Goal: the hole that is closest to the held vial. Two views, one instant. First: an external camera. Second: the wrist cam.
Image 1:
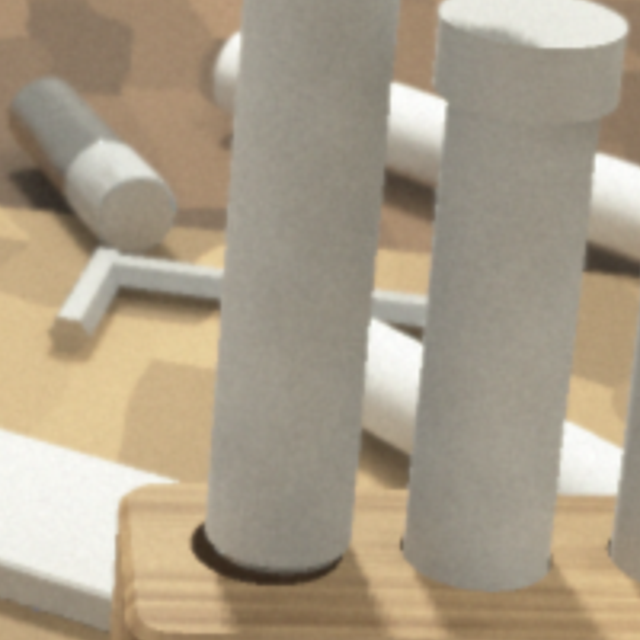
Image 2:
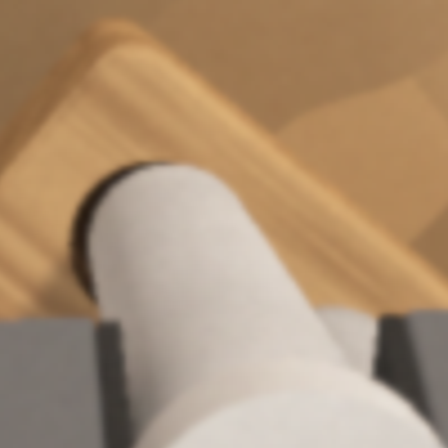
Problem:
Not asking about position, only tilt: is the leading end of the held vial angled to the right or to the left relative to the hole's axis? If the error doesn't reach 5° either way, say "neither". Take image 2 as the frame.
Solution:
neither
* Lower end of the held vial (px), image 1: (277, 540)
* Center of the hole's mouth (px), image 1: (266, 546)
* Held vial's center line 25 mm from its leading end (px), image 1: (296, 308)
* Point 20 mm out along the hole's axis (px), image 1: (281, 362)
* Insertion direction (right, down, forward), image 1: [-0.06, 0.95, 0.30]
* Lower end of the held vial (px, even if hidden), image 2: (169, 243)
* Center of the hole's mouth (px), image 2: (152, 243)
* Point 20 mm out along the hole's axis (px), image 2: (165, 281)
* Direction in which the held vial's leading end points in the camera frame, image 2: [0.02, -0.11, 0.99]
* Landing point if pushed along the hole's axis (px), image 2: (169, 242)
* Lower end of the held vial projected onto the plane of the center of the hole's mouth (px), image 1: (277, 541)
